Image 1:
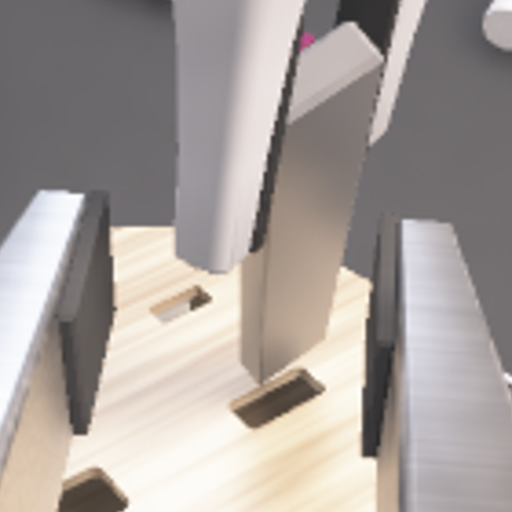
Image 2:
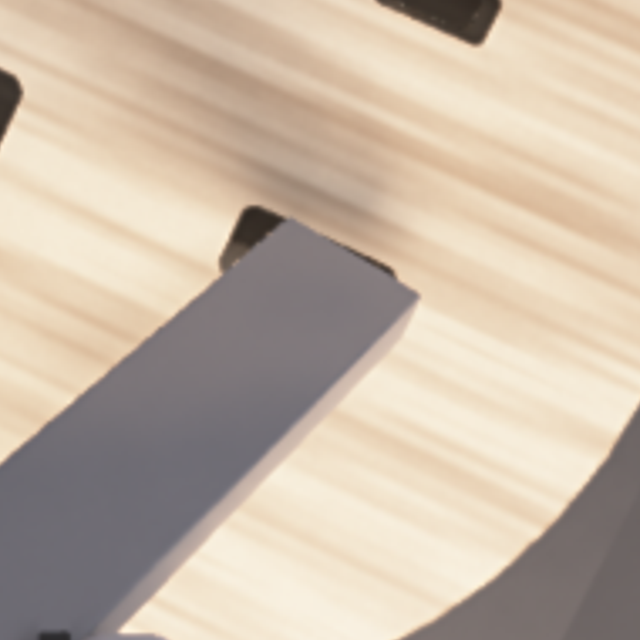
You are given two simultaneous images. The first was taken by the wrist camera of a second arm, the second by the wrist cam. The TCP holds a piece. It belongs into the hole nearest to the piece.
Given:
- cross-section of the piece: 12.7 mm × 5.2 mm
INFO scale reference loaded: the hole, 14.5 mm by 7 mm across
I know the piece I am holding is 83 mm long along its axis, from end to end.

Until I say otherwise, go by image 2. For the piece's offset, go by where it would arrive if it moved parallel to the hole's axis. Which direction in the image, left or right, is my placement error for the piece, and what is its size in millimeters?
Right, 3.4 mm

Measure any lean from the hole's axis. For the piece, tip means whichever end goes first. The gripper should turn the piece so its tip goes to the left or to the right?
So the tip goes to the left.

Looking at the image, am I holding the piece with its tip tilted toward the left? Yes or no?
No

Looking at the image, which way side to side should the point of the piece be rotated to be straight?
Left

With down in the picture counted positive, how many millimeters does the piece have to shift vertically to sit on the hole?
1.0 mm

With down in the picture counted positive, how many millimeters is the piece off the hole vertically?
-1.0 mm

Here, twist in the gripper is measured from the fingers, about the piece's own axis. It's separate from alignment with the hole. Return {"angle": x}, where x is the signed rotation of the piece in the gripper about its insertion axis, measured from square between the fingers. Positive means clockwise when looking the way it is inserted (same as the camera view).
{"angle": 19}

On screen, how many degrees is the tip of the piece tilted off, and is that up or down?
14°, up

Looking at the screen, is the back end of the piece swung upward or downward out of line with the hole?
downward
